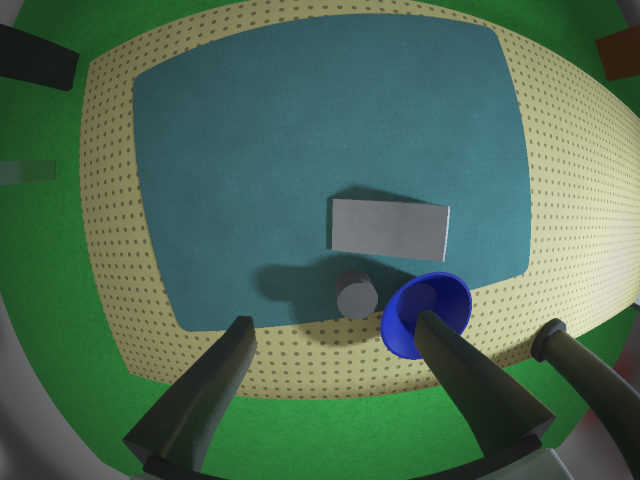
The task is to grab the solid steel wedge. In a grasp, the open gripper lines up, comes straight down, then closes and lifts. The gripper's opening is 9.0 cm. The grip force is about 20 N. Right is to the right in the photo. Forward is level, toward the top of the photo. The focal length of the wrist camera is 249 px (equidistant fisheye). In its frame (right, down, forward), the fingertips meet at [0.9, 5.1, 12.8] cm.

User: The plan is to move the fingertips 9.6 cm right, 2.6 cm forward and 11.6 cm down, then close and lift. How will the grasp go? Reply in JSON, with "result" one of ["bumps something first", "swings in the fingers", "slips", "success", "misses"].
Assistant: {"result": "slips"}

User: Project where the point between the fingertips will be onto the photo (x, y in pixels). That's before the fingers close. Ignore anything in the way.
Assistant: [424, 240]

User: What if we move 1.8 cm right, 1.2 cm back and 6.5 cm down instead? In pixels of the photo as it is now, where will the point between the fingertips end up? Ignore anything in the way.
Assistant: [354, 300]

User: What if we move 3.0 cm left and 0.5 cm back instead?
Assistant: [282, 340]

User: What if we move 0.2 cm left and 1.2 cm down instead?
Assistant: [332, 322]

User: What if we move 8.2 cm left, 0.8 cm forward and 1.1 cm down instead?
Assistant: [201, 305]

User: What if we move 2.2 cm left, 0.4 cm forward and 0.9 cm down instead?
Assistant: [297, 319]

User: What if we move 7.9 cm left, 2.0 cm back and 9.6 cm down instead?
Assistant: [246, 292]

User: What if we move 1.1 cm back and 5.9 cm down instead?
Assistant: [332, 302]

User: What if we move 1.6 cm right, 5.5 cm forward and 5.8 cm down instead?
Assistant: [355, 217]
